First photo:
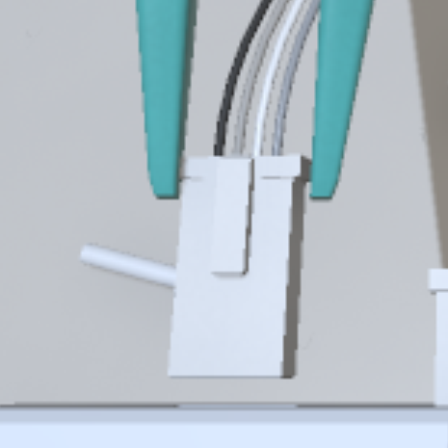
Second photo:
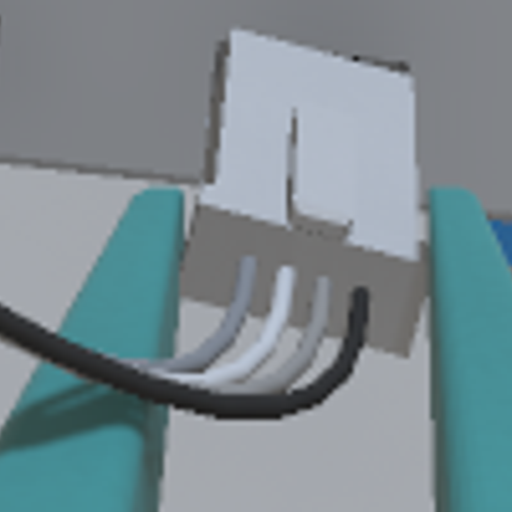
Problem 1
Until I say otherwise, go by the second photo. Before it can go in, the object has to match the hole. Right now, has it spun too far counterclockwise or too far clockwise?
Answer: clockwise
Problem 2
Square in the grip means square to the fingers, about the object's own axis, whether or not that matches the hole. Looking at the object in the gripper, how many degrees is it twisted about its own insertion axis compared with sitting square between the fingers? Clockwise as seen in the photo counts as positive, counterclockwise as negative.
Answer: 15°
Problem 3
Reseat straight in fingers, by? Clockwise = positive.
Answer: -15°
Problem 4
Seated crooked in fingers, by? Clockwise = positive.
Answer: +15°
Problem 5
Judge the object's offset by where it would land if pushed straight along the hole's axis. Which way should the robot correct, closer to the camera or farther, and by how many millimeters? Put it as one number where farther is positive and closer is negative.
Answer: +1.7 mm
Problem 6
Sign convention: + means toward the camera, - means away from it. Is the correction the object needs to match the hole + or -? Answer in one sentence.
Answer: The correction is -.
